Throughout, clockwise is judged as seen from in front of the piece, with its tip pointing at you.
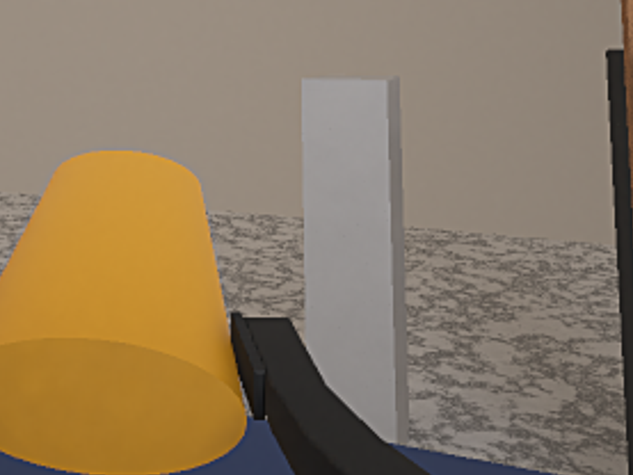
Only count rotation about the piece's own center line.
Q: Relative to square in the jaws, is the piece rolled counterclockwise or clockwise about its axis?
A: counterclockwise
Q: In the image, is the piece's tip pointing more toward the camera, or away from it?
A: away
